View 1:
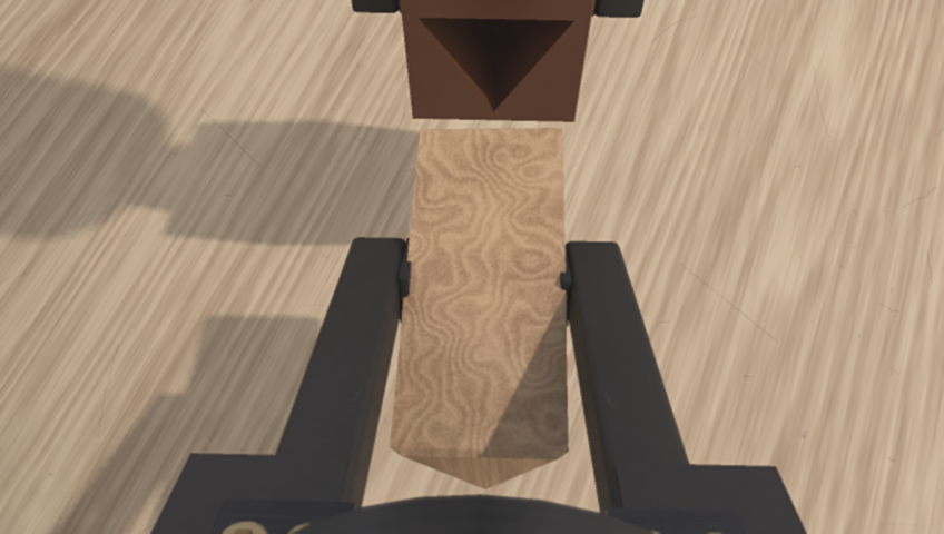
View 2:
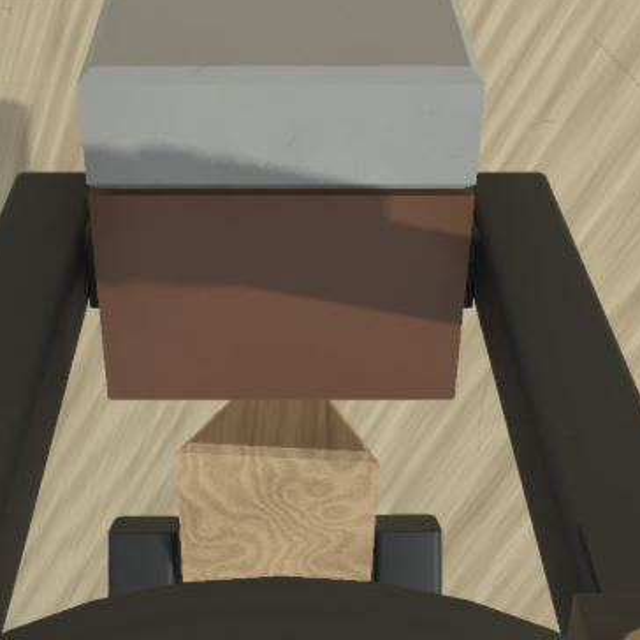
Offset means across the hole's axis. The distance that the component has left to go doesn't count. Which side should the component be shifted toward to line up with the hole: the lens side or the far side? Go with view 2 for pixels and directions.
the lens side

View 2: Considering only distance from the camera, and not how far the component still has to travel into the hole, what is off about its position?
It is too far from the camera

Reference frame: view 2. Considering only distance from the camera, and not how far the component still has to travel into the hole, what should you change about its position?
Move it closer to the camera

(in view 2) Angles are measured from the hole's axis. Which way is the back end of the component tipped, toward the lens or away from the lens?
Away from the lens
